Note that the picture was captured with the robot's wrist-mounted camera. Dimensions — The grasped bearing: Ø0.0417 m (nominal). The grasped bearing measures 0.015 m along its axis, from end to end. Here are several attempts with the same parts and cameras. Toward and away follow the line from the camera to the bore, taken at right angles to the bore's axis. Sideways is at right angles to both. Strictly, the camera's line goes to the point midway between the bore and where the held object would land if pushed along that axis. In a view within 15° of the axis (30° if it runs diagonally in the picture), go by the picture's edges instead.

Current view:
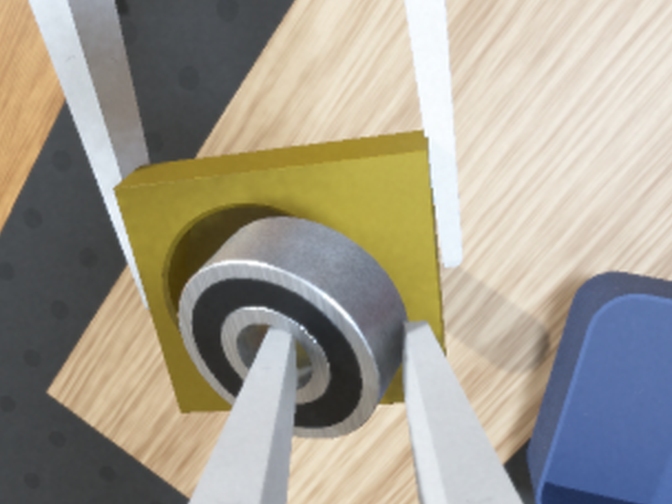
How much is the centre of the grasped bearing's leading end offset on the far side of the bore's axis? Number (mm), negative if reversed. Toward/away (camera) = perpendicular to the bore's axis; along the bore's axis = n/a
-13.3

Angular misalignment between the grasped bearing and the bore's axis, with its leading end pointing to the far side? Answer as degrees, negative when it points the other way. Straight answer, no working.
-16.8

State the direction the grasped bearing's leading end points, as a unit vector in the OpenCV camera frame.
[0.44, -0.62, 0.65]

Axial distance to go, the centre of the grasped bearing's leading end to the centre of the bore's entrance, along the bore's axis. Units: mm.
20.4 mm

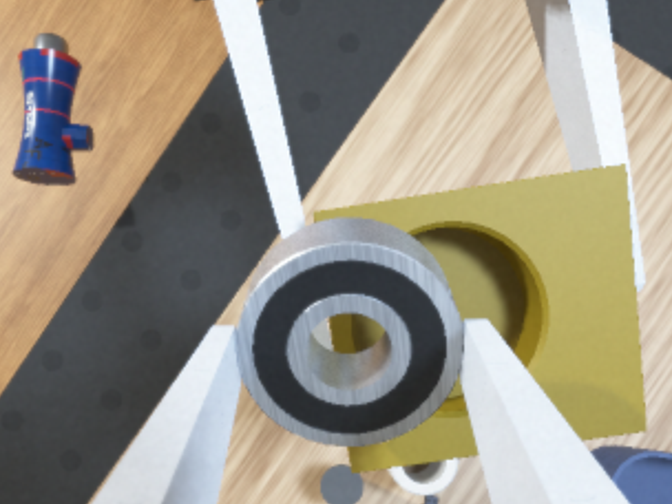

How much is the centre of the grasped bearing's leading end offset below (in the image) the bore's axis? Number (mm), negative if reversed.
-2.4

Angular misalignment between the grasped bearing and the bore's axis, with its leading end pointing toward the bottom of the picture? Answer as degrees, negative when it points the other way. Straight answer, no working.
-17.8

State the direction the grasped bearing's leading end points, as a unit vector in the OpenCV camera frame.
[0.05, -0.46, 0.89]

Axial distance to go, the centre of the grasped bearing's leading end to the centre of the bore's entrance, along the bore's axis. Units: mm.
Can't tell exactly when looking along the axis: probably 3 to 20 mm. A side view would settle it.

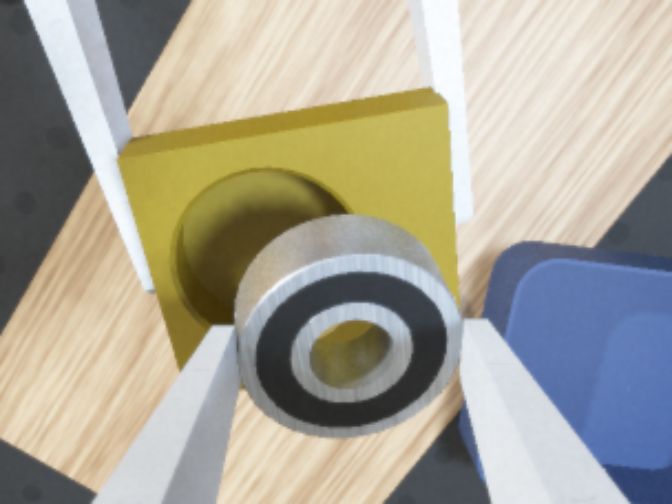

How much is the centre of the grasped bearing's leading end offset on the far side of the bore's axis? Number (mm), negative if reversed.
+1.1

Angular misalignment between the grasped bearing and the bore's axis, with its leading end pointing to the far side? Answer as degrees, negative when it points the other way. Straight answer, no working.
-5.8

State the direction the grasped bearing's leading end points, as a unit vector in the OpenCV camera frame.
[-0.11, -0.60, 0.79]

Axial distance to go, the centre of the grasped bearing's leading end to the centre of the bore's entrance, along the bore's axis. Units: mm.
21.0 mm

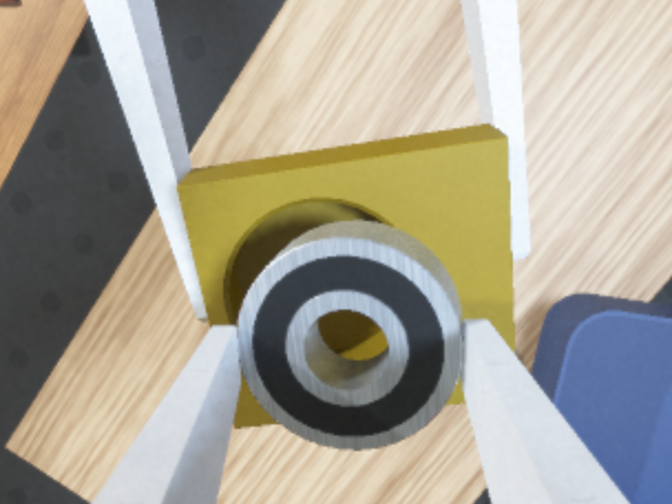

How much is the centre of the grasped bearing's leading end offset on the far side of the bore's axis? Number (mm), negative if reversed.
-0.8

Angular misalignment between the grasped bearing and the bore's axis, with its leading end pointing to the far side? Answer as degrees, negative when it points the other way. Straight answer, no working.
+5.0

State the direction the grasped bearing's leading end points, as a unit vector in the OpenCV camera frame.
[0.19, -0.38, 0.91]

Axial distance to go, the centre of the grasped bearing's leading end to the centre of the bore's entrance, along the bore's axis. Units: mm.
16.3 mm

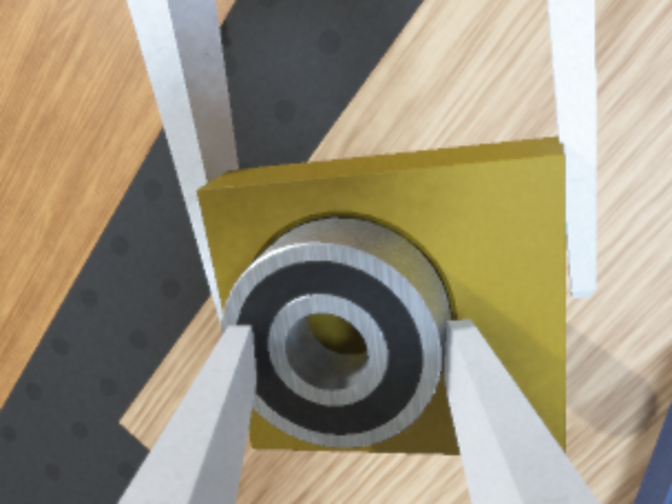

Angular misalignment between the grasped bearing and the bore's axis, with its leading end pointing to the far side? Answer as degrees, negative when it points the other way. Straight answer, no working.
0.0

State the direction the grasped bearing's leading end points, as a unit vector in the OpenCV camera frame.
[0.28, -0.45, 0.85]

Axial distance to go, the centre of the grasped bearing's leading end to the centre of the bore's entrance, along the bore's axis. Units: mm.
0.2 mm
